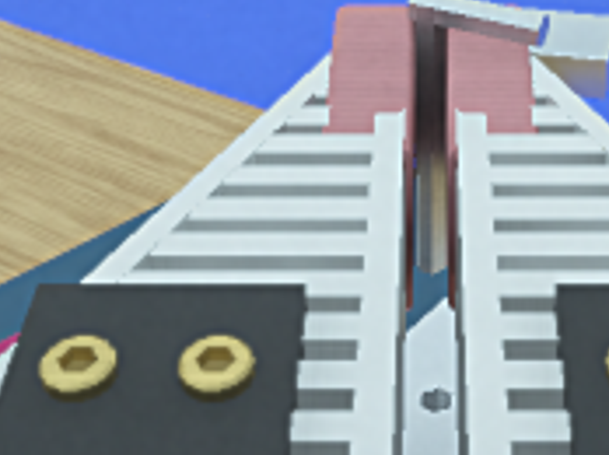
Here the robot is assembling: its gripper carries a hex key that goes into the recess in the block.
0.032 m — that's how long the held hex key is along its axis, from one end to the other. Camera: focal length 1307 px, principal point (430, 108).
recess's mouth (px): (436, 399)
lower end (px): (431, 265)
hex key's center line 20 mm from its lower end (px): (431, 105)
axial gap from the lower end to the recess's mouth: 18.0 mm
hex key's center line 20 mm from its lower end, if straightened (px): (427, 95)
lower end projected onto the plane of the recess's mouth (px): (434, 399)
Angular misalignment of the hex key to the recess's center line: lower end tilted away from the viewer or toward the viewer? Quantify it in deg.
6° away
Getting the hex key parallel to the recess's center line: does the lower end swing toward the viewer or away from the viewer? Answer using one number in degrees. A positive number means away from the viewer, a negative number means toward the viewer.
-6
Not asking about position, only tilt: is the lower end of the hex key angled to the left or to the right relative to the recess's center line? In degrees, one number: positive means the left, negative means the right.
1
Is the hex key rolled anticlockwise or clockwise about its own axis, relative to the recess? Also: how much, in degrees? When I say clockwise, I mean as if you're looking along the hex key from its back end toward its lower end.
Can't tell exactly from this view: somewhere between 22° clockwise and 18° anticlockwise. I'd look again from closer, or from another side.
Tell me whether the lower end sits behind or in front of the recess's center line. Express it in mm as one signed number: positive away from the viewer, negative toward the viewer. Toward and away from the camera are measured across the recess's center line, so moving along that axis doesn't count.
0.0
